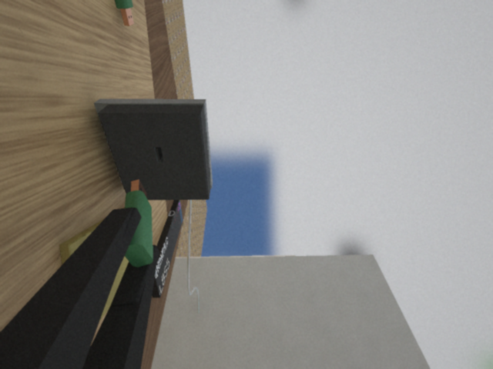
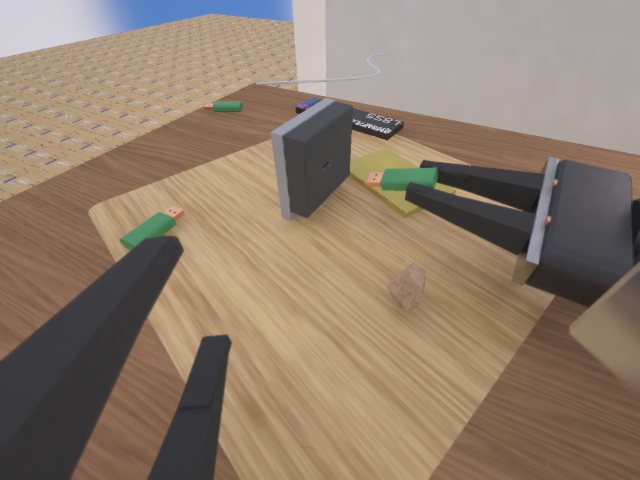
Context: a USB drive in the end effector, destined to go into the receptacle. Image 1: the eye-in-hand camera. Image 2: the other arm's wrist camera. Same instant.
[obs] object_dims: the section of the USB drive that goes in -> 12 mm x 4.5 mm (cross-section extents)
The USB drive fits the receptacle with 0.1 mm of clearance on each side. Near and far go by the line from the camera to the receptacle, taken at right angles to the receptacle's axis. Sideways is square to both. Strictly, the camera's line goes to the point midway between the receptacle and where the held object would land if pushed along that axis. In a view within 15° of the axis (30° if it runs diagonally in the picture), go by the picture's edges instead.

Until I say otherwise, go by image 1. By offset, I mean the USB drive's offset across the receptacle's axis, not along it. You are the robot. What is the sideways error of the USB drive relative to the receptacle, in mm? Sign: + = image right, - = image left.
-1.8 mm
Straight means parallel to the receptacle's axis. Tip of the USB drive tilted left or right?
Left
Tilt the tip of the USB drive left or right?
Right
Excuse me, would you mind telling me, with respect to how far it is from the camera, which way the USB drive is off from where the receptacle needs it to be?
Too far from the camera
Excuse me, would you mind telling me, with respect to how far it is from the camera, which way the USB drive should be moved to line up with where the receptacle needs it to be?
Nearer the camera
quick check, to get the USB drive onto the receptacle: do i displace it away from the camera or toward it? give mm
toward the camera, 4.0 mm
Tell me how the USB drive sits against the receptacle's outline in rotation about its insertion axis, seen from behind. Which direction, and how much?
Counterclockwise, 8 degrees
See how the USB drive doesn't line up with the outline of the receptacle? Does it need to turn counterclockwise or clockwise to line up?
clockwise
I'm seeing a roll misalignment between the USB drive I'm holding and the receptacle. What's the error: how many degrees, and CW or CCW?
8° CCW
